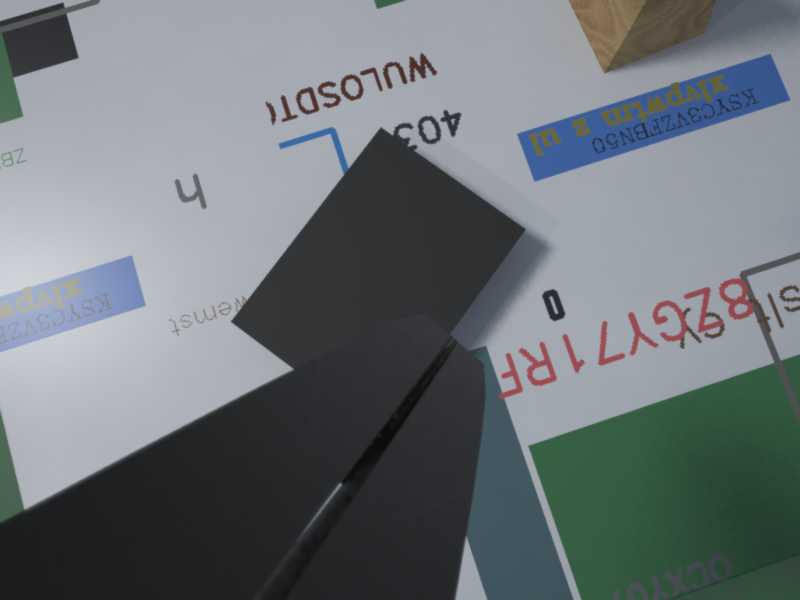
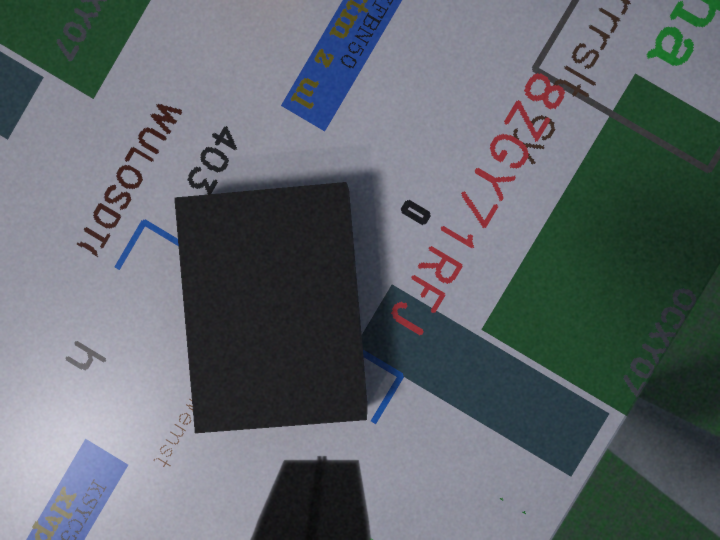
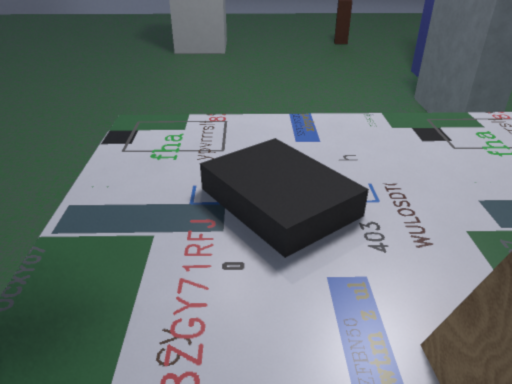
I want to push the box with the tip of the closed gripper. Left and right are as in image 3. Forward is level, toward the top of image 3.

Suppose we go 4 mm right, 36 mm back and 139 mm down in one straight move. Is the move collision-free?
Yes
